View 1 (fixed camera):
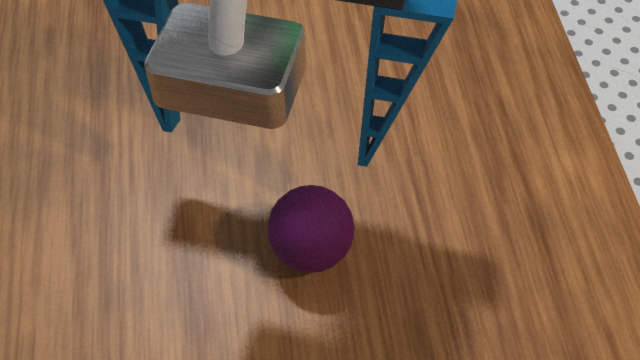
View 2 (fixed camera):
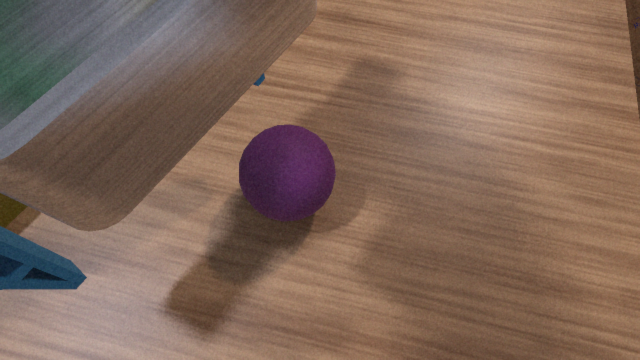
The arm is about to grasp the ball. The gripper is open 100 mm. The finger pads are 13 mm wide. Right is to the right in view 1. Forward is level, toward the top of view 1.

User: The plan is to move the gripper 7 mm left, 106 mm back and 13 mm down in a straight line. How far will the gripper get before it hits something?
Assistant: All the way
